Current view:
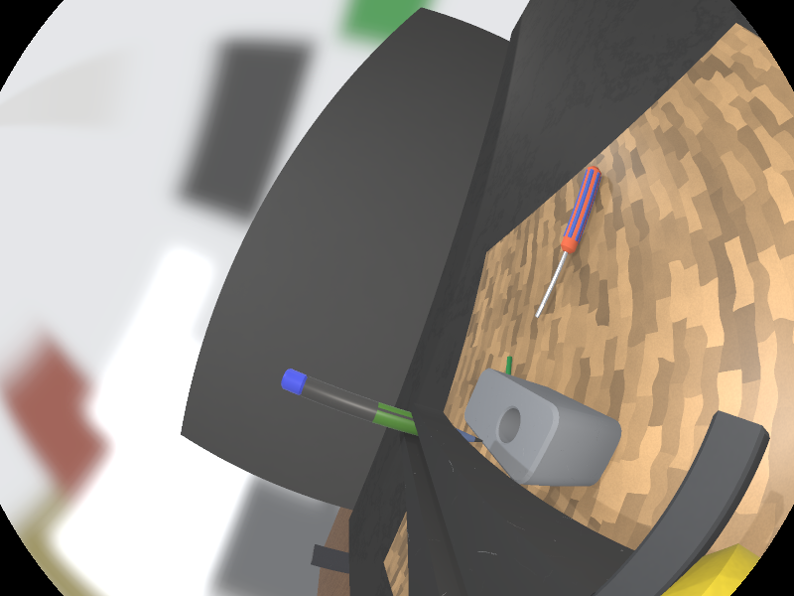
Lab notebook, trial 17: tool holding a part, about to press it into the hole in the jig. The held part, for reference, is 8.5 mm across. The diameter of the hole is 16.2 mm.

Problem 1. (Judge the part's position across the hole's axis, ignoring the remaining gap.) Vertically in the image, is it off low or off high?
Low
